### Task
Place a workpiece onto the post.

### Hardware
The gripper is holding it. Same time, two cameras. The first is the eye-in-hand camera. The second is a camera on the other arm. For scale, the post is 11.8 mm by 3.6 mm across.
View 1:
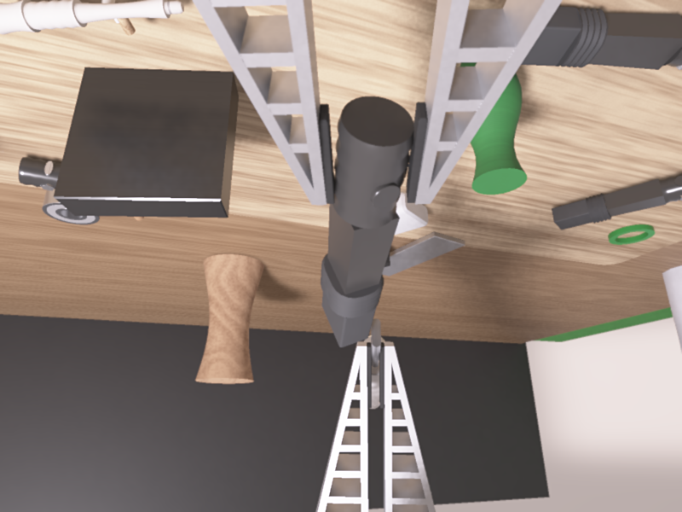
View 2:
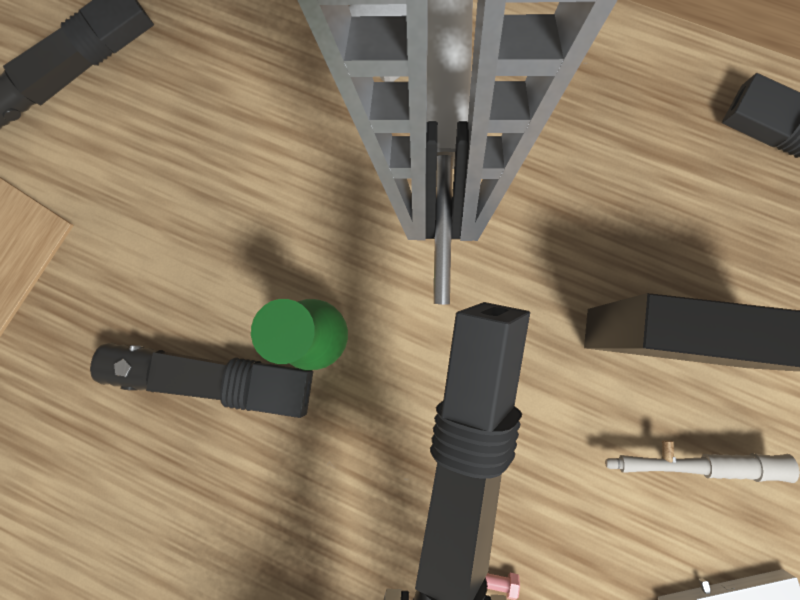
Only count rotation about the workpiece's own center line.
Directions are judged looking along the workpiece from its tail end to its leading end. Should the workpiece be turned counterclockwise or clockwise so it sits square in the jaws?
Clockwise
